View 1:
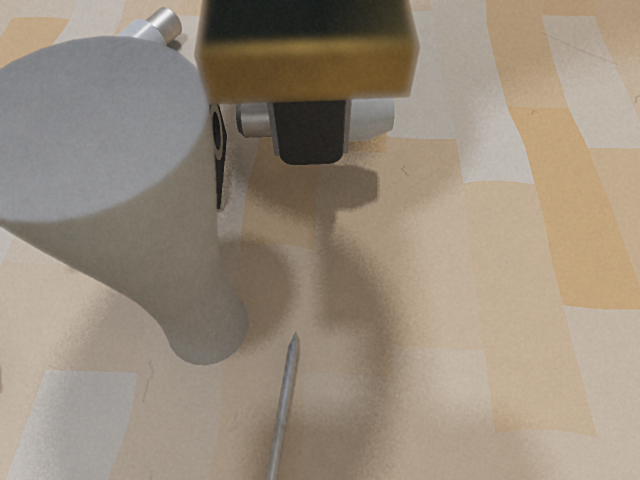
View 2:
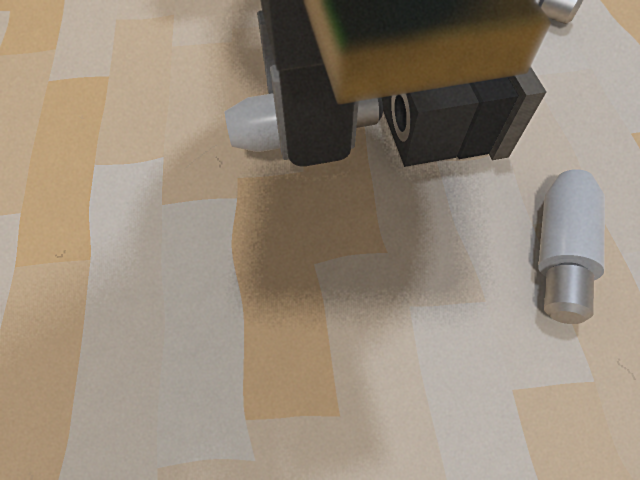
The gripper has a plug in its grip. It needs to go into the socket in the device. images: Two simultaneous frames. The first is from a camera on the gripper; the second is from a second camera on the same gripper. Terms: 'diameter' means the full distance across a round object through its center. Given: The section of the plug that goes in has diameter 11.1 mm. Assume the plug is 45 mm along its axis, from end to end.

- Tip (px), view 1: [238, 118]
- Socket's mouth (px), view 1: [216, 131]
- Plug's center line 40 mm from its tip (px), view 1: [375, 113]
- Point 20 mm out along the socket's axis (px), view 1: [283, 128]
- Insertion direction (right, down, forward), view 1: [-1.00, 0.04, -0.01]
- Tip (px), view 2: [379, 104]
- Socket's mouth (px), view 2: [400, 113]
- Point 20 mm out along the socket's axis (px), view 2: [336, 123]
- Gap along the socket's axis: 7 mm
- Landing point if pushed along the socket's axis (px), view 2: [402, 100]
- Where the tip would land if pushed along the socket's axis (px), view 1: [213, 119]
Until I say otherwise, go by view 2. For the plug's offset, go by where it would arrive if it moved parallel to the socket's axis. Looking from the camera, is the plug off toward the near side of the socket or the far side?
Near side
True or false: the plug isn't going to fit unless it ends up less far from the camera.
False
